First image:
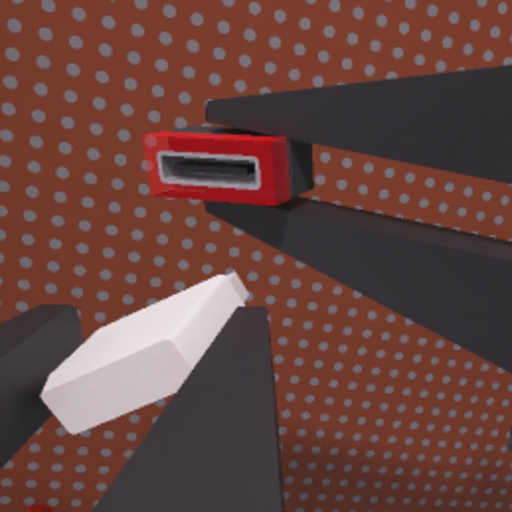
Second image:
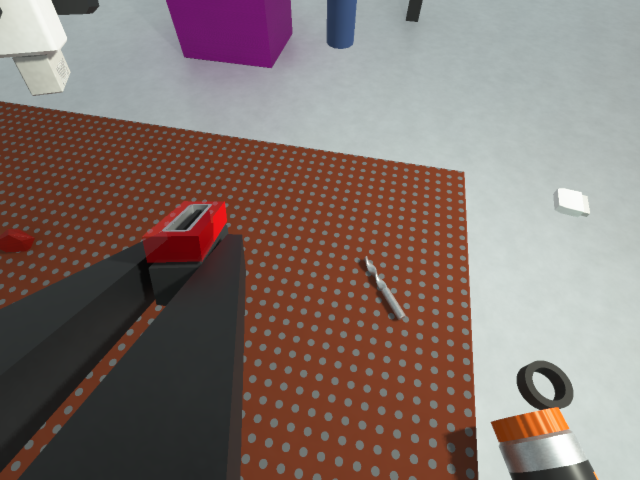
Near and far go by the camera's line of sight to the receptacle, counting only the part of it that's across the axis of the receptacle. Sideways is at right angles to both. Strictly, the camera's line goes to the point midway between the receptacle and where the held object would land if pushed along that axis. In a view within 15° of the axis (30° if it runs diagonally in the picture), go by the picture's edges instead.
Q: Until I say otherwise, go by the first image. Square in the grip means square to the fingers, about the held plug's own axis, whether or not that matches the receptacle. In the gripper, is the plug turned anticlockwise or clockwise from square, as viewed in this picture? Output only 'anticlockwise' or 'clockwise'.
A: anticlockwise

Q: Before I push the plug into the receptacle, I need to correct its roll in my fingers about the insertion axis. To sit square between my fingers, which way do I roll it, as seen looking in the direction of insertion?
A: Clockwise

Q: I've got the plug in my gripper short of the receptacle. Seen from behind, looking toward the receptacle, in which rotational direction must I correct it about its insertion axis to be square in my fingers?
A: Clockwise

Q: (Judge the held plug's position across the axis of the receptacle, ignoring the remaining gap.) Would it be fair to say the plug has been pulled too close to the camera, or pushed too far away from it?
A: pulled

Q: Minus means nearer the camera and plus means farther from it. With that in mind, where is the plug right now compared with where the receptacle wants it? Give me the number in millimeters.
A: -8 mm

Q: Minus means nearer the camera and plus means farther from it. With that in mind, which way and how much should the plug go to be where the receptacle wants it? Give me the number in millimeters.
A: +8 mm

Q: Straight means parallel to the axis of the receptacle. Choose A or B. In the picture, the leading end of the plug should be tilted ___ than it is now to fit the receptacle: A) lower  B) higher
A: A

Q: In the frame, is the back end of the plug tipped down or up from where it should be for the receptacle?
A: down

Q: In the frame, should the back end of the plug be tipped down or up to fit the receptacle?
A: up

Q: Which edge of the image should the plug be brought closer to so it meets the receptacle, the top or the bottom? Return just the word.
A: top

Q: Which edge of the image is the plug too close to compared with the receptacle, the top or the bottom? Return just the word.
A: bottom

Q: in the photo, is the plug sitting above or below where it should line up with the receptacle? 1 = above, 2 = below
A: 2

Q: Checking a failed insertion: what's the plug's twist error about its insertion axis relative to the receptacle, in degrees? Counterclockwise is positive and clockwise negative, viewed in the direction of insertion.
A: 24.9°

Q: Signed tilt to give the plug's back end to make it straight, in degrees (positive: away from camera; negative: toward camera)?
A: +12.3°
